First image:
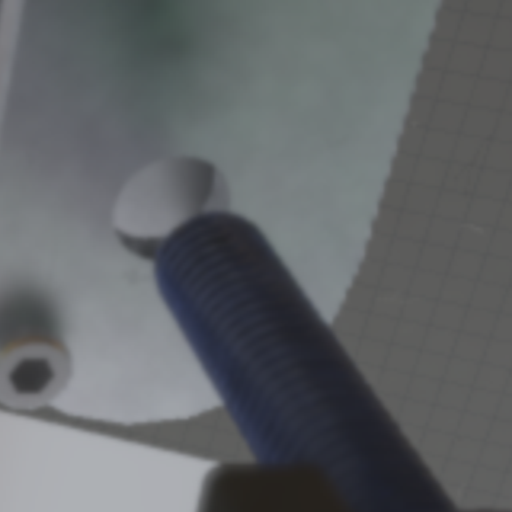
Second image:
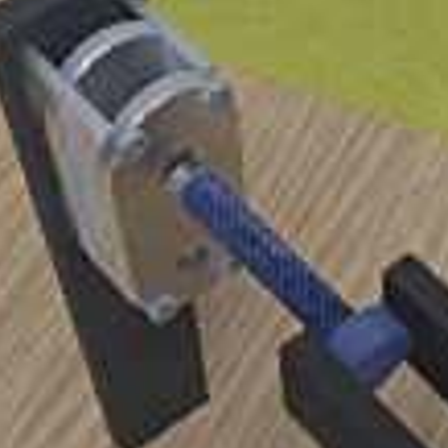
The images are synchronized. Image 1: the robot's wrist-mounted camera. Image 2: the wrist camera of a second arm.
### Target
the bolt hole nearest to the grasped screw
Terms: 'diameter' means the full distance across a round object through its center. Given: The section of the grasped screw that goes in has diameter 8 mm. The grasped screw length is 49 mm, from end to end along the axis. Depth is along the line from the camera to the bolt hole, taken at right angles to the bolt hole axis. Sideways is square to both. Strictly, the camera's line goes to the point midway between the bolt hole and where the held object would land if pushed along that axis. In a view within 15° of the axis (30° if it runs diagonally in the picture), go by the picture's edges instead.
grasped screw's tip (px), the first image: (207, 259)
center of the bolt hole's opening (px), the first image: (171, 209)
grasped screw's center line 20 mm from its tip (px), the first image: (302, 407)
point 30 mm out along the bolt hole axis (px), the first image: (311, 428)
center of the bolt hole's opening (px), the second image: (182, 169)
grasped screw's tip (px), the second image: (196, 188)
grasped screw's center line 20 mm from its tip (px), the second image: (267, 257)
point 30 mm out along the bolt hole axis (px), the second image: (286, 272)
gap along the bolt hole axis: 0.6 cm
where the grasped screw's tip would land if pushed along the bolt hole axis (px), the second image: (177, 169)
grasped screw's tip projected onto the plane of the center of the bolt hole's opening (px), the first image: (183, 221)
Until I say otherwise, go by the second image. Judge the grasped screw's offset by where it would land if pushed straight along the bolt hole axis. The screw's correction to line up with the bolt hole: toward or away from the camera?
Away
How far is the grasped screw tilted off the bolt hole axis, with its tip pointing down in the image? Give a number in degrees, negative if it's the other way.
0.0
